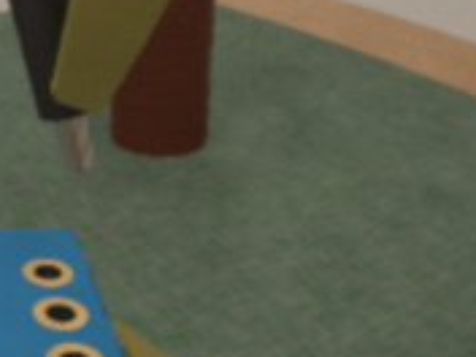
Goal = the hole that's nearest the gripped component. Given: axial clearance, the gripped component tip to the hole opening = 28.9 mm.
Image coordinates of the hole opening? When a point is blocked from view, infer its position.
(60, 313)
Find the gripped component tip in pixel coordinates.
(80, 168)
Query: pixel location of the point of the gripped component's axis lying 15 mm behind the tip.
(62, 87)
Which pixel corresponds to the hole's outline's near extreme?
(59, 322)
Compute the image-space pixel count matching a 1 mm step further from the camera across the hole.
3.0
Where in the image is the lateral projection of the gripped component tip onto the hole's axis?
(78, 174)
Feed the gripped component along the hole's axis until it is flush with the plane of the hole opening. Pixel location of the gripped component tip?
(63, 305)
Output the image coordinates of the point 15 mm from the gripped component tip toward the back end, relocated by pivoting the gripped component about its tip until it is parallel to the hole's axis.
(89, 85)
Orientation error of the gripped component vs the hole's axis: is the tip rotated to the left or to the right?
Right
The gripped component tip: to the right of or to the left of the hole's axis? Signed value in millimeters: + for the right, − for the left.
0.2
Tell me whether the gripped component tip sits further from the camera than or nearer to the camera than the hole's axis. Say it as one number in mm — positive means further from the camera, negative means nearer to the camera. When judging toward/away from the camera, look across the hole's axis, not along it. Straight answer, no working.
2.9
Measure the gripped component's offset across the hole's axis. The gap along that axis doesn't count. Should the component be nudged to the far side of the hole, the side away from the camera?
No
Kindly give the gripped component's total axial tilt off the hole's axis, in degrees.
17.5
